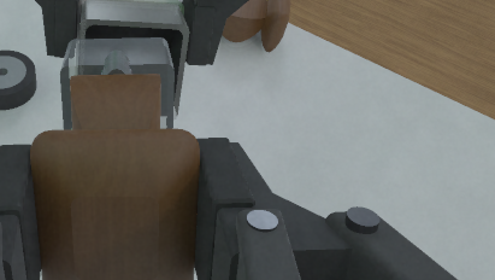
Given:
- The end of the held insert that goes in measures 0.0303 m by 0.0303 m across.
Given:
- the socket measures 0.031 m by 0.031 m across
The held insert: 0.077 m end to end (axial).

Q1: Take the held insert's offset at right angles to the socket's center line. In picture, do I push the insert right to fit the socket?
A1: Yes
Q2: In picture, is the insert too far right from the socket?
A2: No
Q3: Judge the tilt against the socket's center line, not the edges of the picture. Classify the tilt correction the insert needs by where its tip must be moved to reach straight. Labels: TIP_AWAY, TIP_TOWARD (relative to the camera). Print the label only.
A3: TIP_TOWARD
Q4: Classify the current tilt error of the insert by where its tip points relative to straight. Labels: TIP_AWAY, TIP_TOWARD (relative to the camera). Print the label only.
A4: TIP_AWAY
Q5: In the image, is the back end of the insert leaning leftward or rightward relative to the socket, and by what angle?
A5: Leftward, 2°
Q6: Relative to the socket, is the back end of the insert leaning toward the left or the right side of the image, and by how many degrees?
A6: Toward the left side, 2 degrees
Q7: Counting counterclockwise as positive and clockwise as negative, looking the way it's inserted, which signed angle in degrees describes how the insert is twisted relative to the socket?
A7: 5°
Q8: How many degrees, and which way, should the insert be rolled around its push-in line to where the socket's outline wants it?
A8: 5° clockwise.
